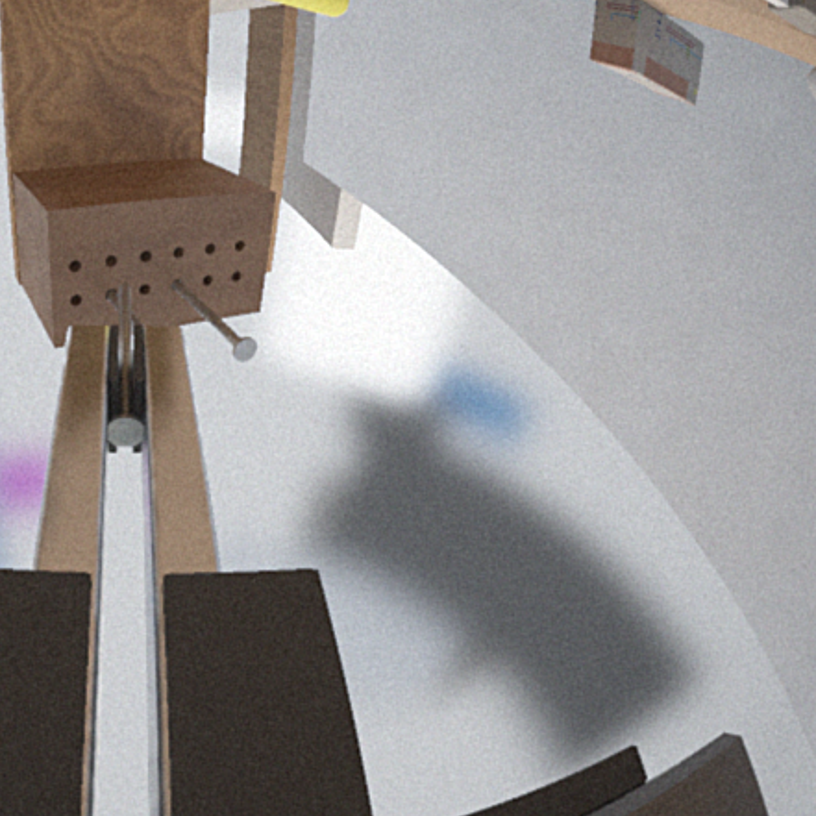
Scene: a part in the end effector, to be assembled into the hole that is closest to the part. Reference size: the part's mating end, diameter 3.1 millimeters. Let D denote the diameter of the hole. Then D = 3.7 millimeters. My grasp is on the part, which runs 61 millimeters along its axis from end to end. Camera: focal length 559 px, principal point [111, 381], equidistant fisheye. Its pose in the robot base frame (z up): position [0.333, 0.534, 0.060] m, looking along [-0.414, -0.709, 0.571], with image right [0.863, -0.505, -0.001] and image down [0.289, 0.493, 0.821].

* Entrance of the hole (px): [111, 261]
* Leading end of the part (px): [124, 281]
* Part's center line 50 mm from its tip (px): [125, 394]
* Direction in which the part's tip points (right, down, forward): [0.02, -0.58, 0.81]
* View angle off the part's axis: 25.6 deg
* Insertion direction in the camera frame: [-0.34, -0.54, 0.77]
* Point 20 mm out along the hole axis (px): [137, 289]
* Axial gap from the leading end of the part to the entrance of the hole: 10.9 mm
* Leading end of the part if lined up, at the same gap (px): [125, 275]
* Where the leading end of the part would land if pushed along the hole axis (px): [111, 266]

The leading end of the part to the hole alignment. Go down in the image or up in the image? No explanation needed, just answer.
Up

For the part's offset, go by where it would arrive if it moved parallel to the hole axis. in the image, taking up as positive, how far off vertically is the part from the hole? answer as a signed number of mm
-1.7 mm

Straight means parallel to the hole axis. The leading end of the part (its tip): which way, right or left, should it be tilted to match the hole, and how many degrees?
Left, 20.9°

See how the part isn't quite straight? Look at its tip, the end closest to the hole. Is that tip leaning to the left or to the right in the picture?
Right

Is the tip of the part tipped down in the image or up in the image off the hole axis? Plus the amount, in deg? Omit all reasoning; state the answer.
Up, 0.9 deg

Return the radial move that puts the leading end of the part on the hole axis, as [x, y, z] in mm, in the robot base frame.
[0.0, 0.0, -1.7]

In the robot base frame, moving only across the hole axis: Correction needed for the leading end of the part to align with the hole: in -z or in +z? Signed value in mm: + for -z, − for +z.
1.7

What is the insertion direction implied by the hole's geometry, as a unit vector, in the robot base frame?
[-0.77, -0.64, 0.00]
